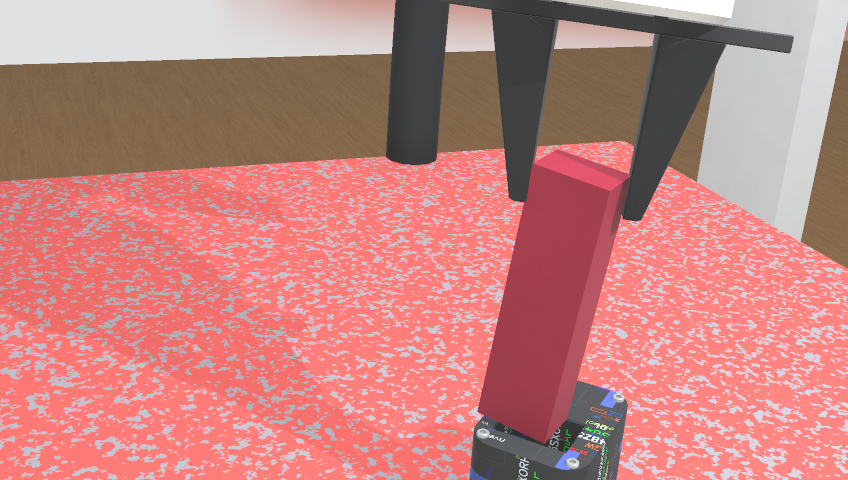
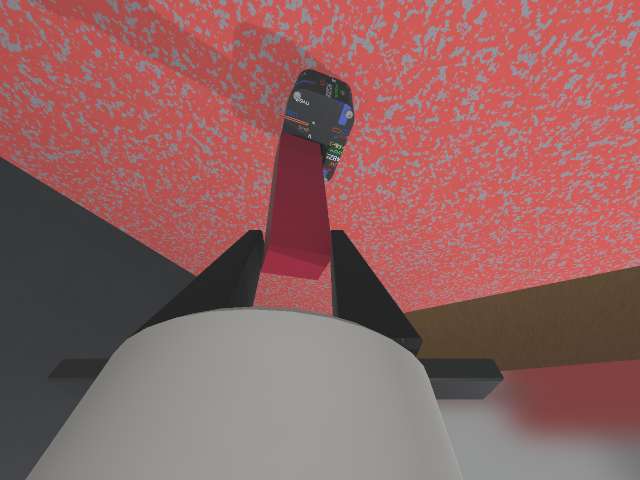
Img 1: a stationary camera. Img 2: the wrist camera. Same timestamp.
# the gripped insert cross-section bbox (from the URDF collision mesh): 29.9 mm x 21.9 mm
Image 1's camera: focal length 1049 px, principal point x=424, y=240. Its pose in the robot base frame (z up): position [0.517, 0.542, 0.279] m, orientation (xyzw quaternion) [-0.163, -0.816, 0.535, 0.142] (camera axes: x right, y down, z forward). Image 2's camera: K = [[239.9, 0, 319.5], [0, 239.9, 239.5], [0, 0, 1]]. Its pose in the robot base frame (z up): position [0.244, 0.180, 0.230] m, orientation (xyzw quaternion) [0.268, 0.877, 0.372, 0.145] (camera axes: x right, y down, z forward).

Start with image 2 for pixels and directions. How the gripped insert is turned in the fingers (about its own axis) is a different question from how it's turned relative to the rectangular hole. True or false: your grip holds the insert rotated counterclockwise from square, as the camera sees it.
False
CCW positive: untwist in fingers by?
+20°
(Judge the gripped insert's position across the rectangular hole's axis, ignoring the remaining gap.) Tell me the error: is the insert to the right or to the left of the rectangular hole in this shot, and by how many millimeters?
To the left, 8 millimeters
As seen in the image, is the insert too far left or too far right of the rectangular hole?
Too far left
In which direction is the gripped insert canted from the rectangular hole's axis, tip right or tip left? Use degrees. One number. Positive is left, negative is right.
+7
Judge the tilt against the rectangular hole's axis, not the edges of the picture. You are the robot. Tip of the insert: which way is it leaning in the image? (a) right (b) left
b
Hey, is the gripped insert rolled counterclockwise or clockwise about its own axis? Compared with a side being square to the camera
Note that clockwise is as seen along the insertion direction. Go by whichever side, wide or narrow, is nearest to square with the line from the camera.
clockwise
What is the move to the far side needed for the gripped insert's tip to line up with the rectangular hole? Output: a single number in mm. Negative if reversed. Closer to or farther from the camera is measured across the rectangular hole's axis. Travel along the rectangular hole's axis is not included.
+1
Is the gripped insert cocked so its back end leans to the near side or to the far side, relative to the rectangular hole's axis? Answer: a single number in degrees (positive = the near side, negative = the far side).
0
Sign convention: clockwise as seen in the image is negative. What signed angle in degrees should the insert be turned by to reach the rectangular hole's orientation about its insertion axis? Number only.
3
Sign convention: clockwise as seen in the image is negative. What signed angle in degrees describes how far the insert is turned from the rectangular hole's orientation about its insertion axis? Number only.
-3
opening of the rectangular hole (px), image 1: x=539, y=426
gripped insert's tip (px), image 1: x=522, y=415
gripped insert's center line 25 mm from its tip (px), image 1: x=535, y=363
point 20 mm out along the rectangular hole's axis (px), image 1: x=544, y=382
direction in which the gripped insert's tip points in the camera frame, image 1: [-0.16, 0.89, 0.43]
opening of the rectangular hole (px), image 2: x=306, y=153
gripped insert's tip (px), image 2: x=297, y=151
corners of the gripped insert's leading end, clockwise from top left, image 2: x=281, y=131, x=319, y=143, x=310, y=168, x=274, y=157
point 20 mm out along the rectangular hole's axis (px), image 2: x=304, y=166
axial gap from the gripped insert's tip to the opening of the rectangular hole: 2 mm
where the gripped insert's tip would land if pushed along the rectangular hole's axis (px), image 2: x=297, y=149
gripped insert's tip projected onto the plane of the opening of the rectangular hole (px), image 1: x=521, y=419
